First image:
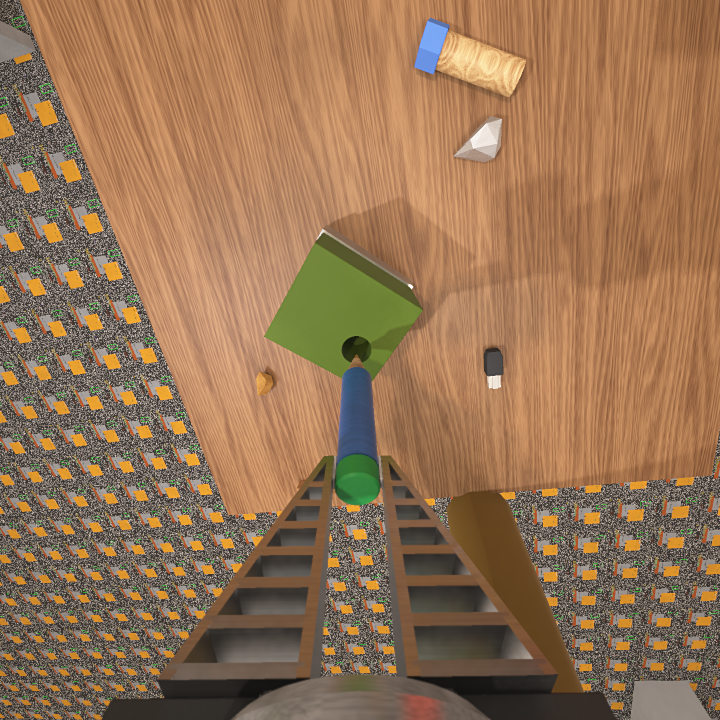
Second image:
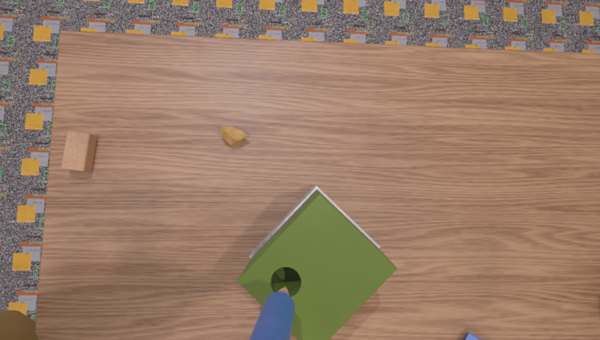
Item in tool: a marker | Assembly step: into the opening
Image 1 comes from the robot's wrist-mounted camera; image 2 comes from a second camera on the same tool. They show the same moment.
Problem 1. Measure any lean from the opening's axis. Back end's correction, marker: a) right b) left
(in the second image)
a
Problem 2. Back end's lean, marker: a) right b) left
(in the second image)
b
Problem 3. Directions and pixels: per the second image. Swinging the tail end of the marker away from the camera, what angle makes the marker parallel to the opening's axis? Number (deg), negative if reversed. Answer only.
0
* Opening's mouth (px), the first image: [356, 350]
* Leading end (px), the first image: [356, 355]
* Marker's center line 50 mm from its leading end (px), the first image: [356, 394]
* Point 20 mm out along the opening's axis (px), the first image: [356, 361]
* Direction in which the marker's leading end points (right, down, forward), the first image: [-0.01, -0.45, 0.89]
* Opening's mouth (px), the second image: [285, 282]
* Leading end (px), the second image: [285, 287]
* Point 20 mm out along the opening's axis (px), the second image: [283, 292]
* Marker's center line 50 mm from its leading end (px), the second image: [275, 320]
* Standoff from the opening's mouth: 10.4 mm
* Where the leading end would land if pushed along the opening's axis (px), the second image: [286, 282]
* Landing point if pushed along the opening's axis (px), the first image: [356, 349]
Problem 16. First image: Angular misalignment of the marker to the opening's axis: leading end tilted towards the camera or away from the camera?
Towards
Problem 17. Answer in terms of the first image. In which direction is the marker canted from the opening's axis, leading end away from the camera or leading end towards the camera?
Towards
